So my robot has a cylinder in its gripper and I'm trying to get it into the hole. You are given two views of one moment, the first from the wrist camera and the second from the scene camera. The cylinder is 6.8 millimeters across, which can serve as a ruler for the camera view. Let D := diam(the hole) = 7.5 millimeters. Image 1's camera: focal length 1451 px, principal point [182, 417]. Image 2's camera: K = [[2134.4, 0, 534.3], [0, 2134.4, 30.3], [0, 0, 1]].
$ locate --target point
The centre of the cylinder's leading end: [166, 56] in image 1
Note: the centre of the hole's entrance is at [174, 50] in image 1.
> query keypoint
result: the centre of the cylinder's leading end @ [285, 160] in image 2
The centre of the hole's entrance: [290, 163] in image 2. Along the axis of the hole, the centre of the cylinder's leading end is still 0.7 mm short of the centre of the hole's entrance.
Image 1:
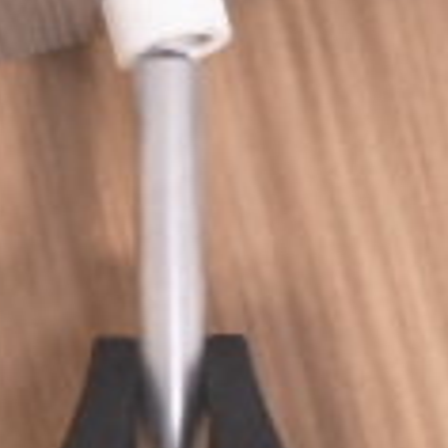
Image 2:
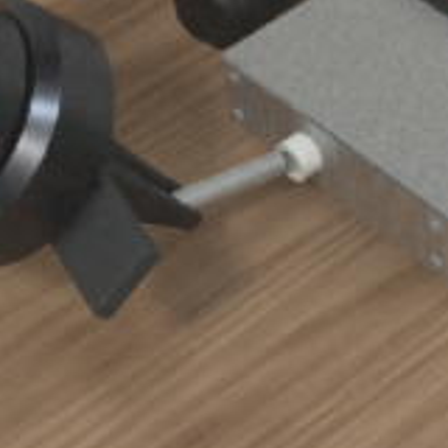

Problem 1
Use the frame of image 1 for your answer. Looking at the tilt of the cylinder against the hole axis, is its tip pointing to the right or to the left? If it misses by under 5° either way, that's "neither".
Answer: Right
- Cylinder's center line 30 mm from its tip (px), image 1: [170, 355]
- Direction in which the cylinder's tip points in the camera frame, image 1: [-0.01, -1.00, 0.03]
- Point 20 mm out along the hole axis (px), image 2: [233, 201]
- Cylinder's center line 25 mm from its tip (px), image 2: [201, 194]
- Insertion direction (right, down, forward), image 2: [0.70, -0.48, 0.53]
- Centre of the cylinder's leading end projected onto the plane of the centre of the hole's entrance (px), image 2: [287, 158]
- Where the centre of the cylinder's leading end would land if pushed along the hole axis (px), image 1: [165, 49]
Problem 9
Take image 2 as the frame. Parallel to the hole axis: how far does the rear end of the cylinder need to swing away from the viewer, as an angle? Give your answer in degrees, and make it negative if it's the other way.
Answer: -9
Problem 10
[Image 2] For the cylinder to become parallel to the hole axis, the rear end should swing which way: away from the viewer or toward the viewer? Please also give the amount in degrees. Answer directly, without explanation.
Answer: Toward, 9°
